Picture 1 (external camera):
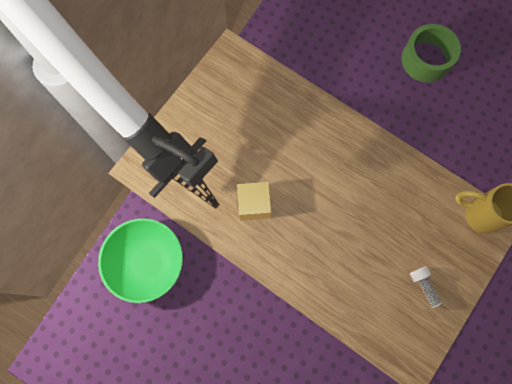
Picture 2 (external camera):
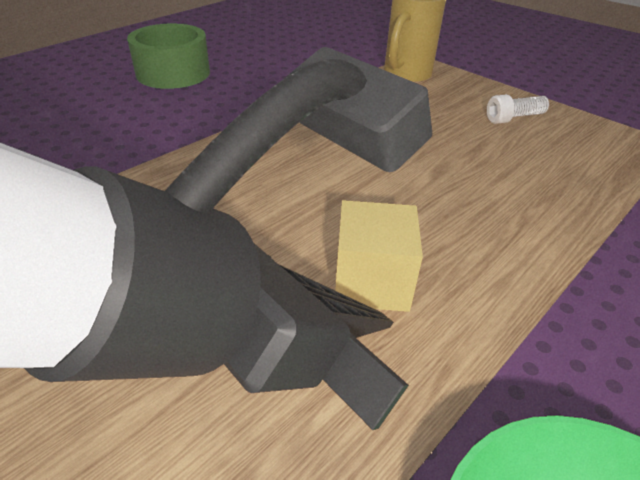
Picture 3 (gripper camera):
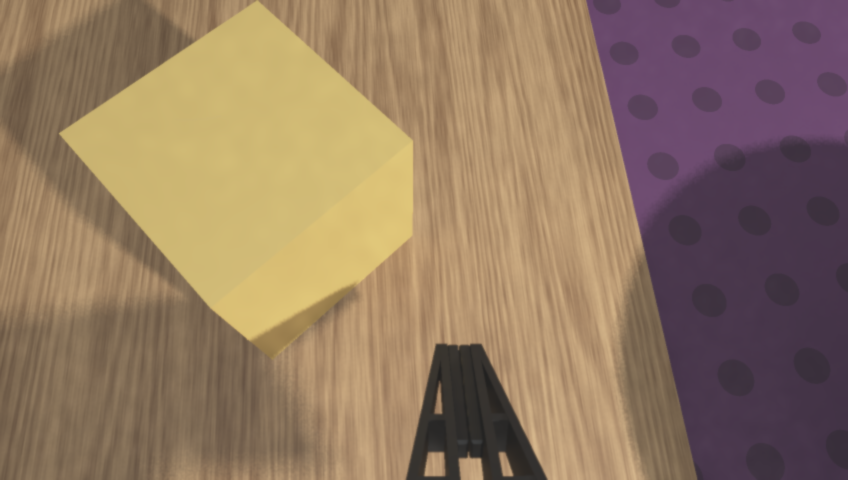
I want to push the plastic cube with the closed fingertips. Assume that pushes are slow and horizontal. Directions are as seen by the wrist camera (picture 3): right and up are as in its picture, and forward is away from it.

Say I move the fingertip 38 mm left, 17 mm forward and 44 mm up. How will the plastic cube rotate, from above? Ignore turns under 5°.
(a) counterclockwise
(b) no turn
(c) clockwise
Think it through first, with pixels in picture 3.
The push goes from (458, 351) to (303, 161).
In picture 3, it goes mostly up.
The center of mass is at (265, 192). Projected to the push's height, it's at (259, 181).
The push's line passes right of the center of mass.
Pushing up, right of the center of mass, turns it counterclockwise.
Answer: a
